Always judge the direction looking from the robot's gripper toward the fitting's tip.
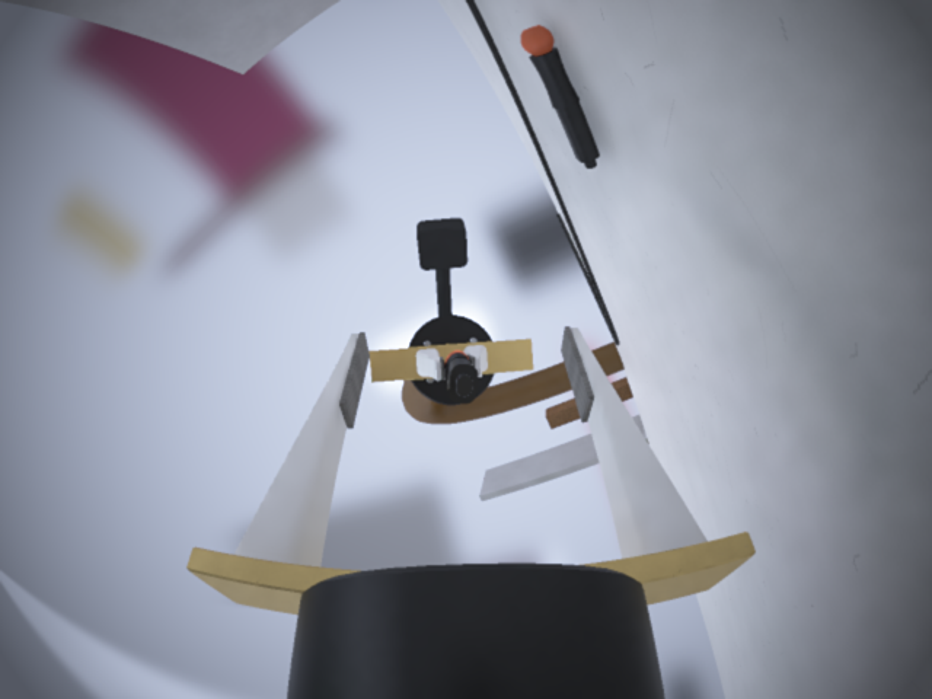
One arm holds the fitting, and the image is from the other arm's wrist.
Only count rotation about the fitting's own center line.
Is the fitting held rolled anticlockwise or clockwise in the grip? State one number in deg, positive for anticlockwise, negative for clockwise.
10
